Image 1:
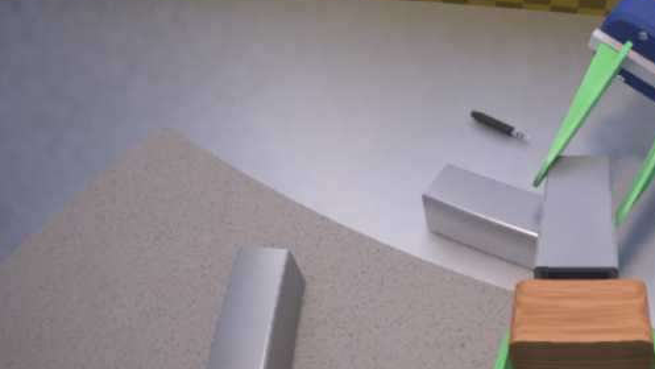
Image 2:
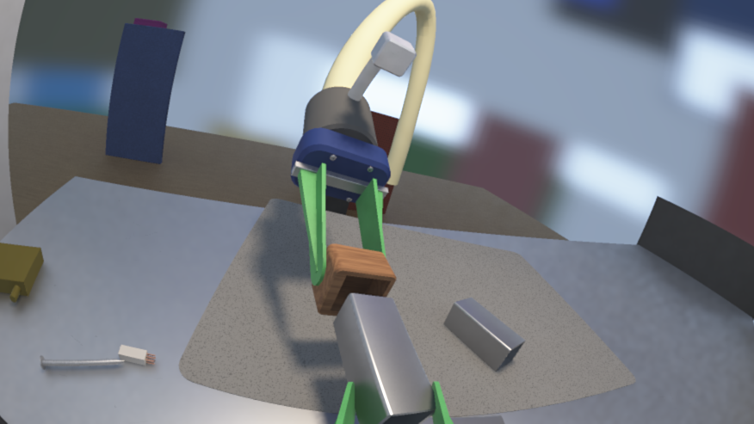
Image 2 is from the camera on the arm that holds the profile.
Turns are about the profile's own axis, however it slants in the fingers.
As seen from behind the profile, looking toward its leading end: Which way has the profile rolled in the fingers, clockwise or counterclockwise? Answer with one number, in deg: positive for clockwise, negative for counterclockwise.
27.8
